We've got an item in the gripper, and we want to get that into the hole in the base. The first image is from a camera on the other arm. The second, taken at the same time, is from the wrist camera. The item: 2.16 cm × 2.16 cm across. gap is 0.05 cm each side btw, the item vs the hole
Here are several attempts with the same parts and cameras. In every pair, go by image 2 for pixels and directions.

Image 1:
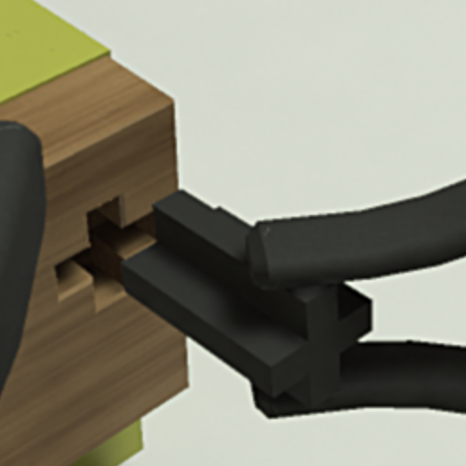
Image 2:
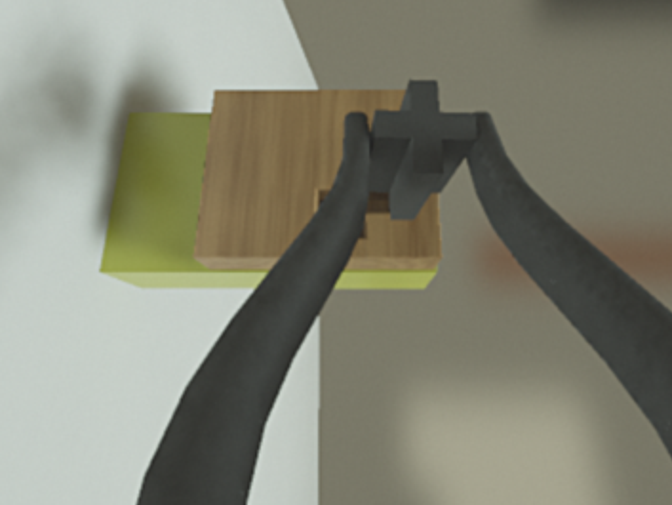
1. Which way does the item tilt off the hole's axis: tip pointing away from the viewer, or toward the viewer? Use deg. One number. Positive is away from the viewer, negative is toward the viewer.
-1
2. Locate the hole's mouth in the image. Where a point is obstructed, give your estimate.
(353, 200)
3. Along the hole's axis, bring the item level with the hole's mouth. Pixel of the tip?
(396, 201)

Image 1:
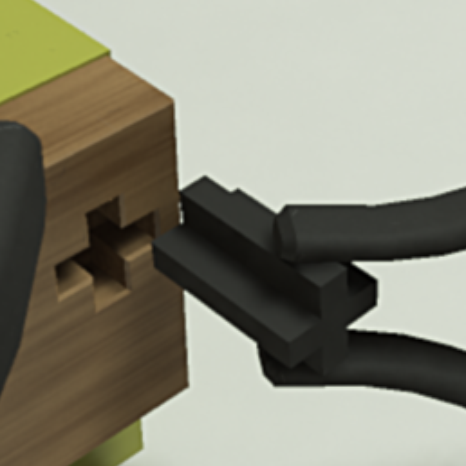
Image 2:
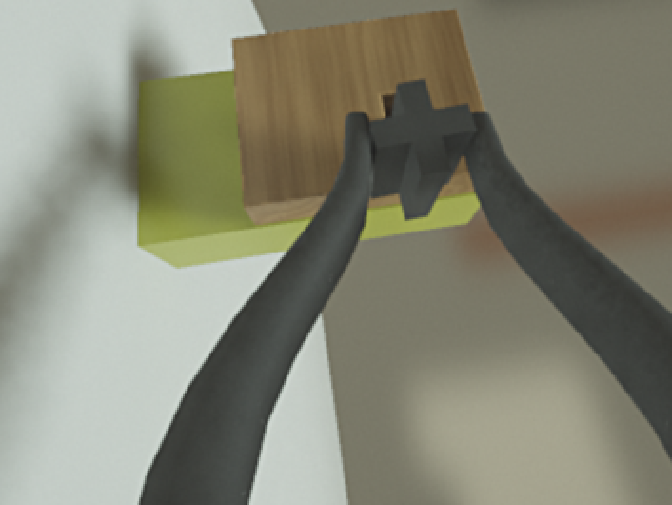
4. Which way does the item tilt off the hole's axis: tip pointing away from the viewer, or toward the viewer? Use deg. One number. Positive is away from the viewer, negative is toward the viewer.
0
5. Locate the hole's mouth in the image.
(399, 126)
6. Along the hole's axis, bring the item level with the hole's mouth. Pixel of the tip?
(405, 185)

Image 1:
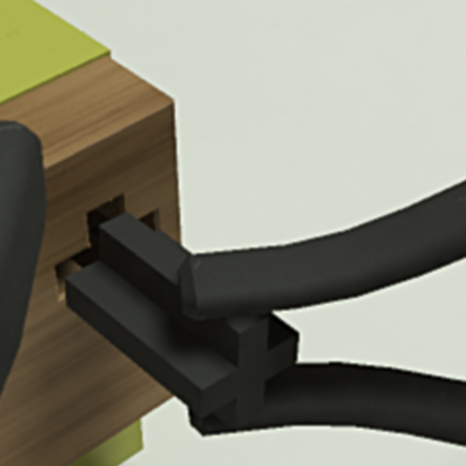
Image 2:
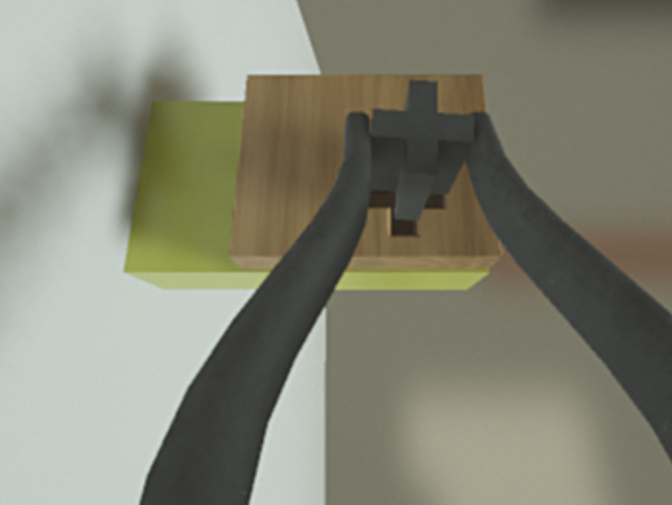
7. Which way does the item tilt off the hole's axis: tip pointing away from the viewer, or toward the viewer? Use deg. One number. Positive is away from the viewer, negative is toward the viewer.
0
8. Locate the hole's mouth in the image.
(402, 194)
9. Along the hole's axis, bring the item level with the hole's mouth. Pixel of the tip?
(406, 186)

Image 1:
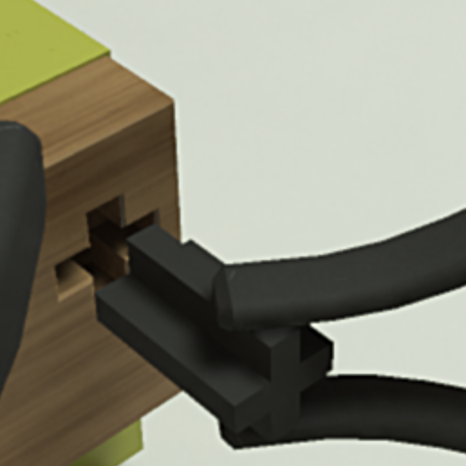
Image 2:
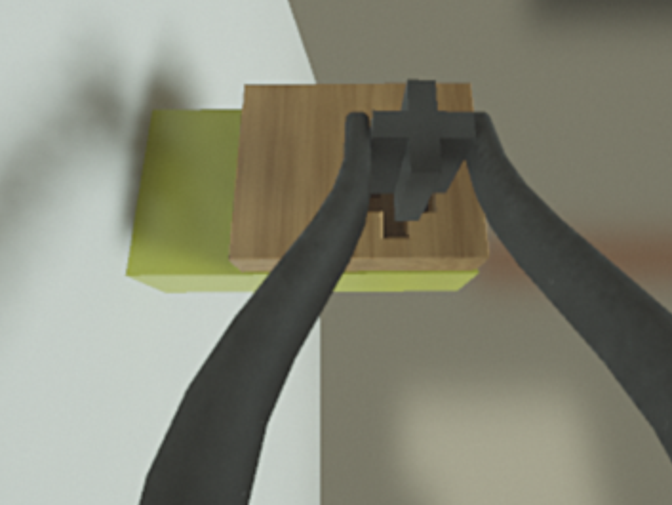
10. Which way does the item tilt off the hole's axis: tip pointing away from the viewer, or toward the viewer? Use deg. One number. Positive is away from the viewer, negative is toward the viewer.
-1
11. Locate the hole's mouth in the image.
(394, 198)
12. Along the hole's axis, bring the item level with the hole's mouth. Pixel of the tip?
(402, 195)

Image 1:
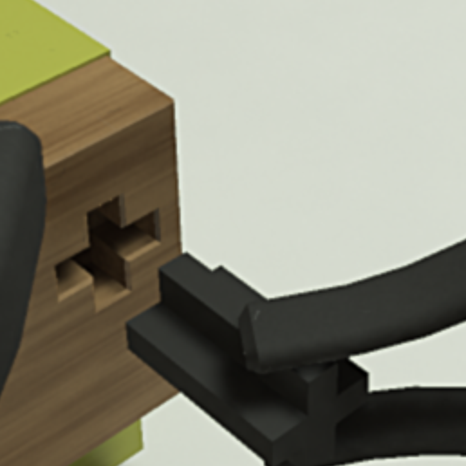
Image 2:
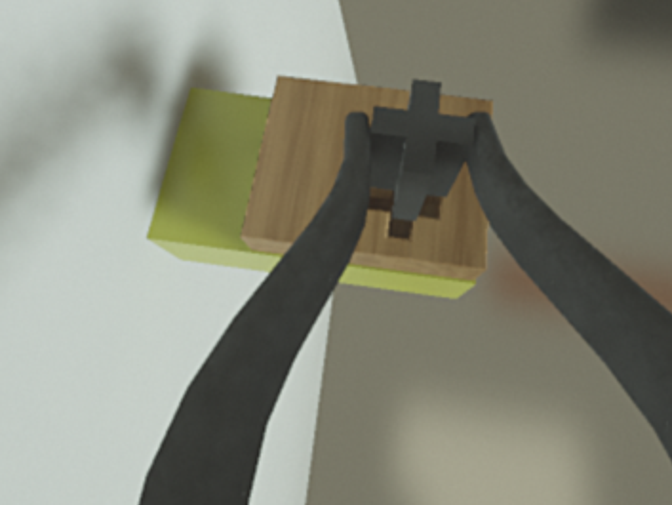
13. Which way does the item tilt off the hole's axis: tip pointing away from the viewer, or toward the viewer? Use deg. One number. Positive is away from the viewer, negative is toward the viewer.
0
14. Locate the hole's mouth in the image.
(403, 201)
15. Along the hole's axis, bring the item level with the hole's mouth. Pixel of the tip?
(403, 201)

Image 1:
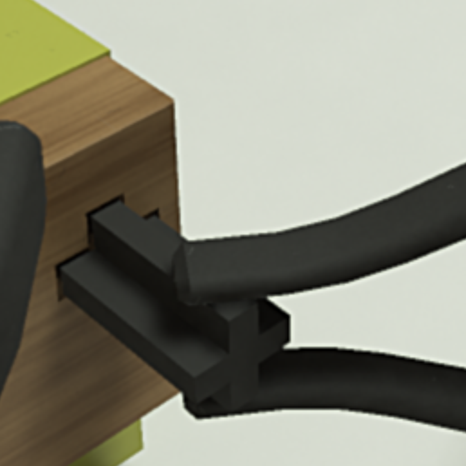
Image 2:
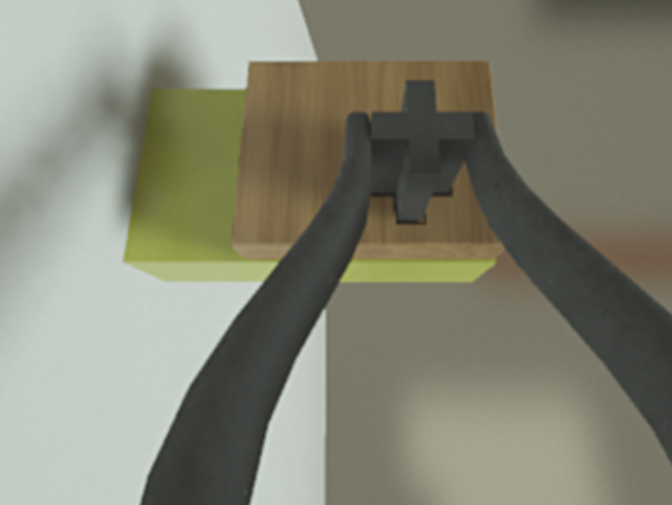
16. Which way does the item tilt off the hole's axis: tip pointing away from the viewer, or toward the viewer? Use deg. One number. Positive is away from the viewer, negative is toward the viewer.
0
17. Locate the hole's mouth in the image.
(408, 181)
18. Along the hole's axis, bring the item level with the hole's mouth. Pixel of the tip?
(408, 181)
